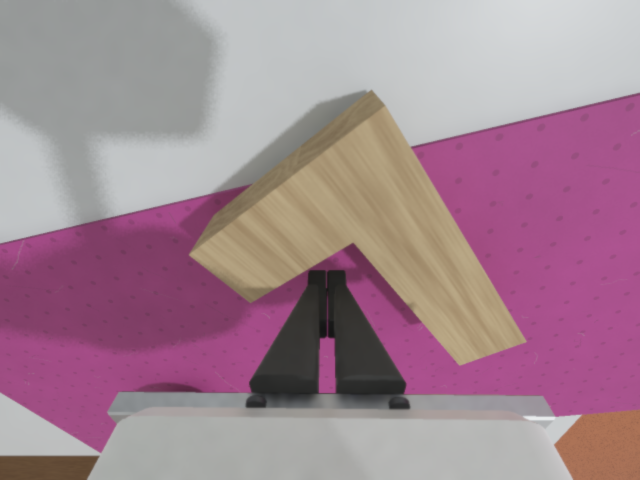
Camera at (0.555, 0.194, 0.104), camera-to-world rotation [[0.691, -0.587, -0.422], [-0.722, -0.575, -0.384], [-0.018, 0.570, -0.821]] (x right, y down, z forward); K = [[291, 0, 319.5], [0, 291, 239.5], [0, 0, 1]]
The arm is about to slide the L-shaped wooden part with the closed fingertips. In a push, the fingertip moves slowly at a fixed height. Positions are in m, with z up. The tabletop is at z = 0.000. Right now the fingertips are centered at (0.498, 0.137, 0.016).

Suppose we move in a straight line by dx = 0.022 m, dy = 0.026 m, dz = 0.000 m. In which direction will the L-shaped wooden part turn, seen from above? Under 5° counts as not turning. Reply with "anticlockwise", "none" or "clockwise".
clockwise

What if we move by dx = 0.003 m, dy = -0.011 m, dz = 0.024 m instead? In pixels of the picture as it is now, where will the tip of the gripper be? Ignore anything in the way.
(355, 337)

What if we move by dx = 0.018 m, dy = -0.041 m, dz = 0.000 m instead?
(423, 306)

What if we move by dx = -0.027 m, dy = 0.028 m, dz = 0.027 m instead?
(209, 334)

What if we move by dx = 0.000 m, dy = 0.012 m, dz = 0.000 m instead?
(304, 262)
